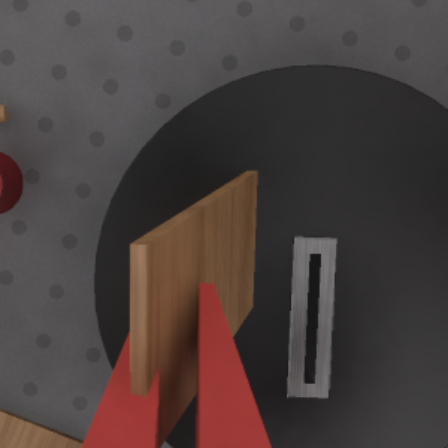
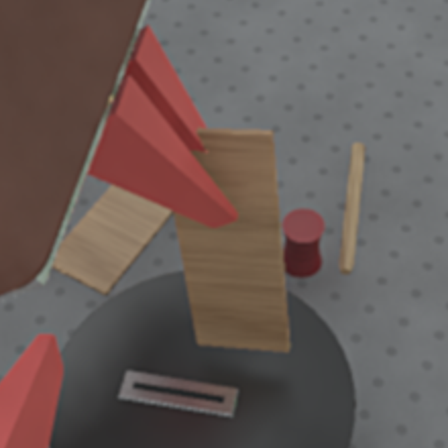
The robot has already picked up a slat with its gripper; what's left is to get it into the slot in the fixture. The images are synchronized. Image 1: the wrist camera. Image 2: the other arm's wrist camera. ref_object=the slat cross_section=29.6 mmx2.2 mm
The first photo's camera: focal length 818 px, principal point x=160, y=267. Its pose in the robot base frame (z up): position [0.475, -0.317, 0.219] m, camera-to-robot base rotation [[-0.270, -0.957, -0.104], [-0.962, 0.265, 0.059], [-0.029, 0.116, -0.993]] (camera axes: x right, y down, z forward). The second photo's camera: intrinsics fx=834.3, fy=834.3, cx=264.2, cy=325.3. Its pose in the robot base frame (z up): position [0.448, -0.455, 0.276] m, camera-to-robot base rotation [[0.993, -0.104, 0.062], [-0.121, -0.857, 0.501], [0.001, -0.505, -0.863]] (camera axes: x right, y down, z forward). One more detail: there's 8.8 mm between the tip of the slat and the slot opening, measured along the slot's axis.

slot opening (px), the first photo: x=312, y=319
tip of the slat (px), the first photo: x=250, y=239
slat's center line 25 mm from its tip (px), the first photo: x=226, y=266
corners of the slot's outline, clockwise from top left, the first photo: x=309, y=253, x=321, y=253, x=315, y=383, x=303, y=383
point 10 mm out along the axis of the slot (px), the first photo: x=319, y=327
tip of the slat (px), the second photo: x=243, y=346
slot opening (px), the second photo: x=178, y=392
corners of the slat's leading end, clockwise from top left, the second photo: x=199, y=339, x=290, y=347, x=288, y=352, x=197, y=344
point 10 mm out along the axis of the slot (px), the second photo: x=175, y=378
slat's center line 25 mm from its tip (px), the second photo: x=235, y=287
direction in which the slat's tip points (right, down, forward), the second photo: [0.07, 0.72, 0.69]
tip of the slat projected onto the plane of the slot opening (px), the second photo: x=244, y=359
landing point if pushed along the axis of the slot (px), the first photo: x=247, y=236
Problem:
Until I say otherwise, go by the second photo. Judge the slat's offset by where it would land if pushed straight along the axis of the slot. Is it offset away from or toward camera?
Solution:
Away
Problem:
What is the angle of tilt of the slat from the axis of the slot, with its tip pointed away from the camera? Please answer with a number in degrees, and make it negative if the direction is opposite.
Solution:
-16
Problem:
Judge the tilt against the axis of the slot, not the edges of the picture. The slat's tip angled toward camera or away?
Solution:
toward
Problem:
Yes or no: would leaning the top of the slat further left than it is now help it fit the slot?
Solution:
no
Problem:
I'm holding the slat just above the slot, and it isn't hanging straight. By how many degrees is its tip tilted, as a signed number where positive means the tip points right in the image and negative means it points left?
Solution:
2°
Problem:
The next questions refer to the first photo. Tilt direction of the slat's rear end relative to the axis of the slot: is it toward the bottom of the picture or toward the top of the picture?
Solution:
down
